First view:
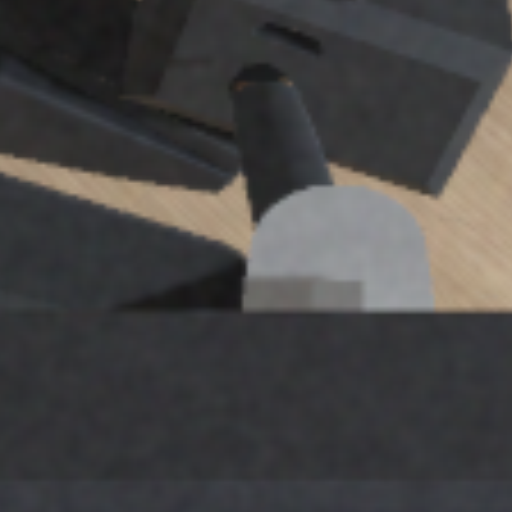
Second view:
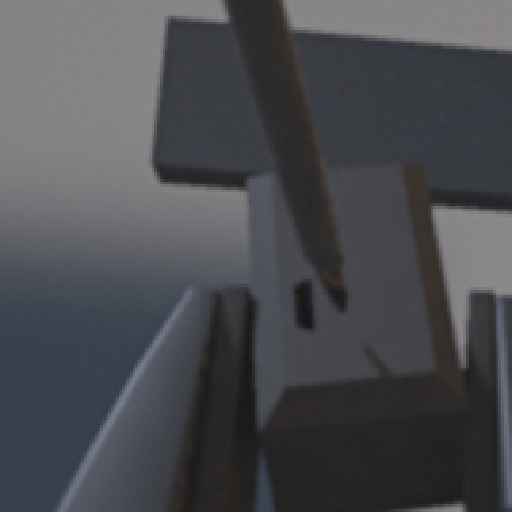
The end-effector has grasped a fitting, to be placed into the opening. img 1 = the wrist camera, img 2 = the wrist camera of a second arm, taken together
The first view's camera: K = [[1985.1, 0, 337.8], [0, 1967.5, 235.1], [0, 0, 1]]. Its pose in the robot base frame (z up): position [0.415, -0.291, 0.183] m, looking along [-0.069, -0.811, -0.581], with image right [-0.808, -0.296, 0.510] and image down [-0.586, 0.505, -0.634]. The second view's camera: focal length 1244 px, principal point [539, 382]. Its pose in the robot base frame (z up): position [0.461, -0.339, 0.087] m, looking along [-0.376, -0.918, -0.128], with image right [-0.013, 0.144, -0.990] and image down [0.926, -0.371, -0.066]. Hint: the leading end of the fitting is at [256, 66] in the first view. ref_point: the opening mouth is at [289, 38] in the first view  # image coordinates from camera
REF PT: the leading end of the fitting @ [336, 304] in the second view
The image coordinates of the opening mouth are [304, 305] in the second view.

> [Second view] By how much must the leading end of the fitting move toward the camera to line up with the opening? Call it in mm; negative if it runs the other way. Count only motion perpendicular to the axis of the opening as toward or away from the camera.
-2

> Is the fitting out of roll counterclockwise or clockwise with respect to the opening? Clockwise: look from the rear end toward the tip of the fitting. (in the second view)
Counterclockwise

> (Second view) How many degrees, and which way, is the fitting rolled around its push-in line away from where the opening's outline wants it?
20.8° counterclockwise.
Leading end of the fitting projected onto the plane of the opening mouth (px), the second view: [337, 319]
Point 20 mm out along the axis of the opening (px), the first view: [286, 173]

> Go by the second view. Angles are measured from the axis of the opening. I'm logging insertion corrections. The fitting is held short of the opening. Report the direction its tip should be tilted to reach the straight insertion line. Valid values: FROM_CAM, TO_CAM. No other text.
FROM_CAM

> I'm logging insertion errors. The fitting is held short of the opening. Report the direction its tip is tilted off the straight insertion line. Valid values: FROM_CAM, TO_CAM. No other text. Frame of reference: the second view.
TO_CAM

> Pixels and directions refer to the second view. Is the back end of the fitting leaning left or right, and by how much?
Left, 7.2°
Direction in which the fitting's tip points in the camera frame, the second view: [0.09, 0.70, 0.71]
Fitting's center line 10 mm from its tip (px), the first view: [272, 123]
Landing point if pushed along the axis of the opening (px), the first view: [257, 55]
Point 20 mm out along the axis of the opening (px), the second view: [279, 112]
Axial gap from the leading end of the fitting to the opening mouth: 2 mm
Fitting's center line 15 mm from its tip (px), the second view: [294, 151]

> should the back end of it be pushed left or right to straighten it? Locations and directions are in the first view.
left

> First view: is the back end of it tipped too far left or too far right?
right
